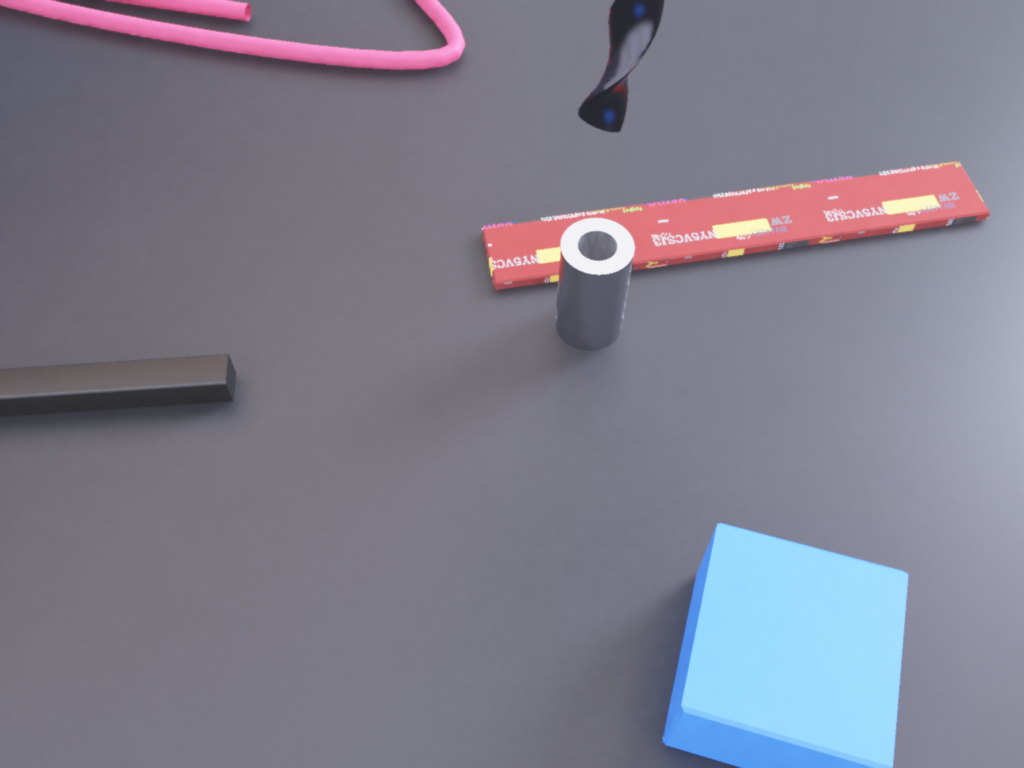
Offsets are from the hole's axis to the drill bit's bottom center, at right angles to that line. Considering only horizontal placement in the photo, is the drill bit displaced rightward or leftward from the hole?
It's displaced leftward.
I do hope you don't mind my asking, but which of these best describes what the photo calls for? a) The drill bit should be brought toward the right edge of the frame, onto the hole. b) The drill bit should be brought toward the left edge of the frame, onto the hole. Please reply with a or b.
a
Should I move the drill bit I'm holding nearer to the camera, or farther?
I should move it farther.
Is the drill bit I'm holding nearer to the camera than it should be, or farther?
It's nearer than it should be.
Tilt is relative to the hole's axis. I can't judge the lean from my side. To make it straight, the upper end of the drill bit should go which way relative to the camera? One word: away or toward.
toward
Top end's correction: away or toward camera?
toward
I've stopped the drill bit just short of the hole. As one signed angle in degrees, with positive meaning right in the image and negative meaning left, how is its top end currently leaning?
10°
